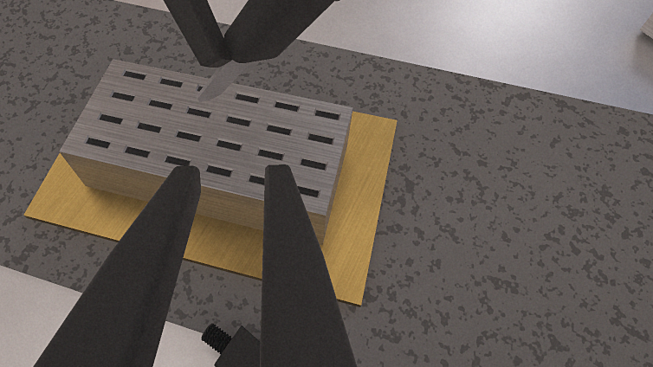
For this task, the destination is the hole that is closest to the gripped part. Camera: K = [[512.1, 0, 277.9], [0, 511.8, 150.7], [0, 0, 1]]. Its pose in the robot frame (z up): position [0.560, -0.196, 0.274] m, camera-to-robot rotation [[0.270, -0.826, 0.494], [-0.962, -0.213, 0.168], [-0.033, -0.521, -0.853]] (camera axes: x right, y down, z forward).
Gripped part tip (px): [204, 100]
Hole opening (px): [218, 170]
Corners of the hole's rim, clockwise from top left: [208, 164], [231, 169], [229, 176], [205, 170]
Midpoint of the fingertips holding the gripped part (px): [277, 31]
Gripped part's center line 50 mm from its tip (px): [241, 56]
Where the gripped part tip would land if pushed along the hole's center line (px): [220, 164]
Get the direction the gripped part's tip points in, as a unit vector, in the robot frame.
[0.17, 0.48, -0.86]
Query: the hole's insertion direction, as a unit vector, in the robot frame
[0.00, 0.00, -1.00]
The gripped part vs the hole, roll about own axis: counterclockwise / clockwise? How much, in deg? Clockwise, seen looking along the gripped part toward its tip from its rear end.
Counterclockwise, 38°
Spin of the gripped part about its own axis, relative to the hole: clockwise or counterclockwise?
Counterclockwise
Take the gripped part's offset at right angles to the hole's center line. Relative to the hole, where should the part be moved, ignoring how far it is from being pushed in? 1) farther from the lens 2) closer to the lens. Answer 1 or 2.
2
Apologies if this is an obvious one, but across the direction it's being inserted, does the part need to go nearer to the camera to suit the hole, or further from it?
nearer
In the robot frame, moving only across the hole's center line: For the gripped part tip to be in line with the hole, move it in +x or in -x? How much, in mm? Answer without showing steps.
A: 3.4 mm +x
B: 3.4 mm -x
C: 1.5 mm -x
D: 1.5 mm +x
B
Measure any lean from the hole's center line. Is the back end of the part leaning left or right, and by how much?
Right, 19°
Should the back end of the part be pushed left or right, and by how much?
Left, 19°
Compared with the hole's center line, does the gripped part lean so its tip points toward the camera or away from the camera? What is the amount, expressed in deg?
Away, 25°
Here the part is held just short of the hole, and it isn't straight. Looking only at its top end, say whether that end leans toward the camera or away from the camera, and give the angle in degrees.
Toward the camera, 25°
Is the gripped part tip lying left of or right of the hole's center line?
Right
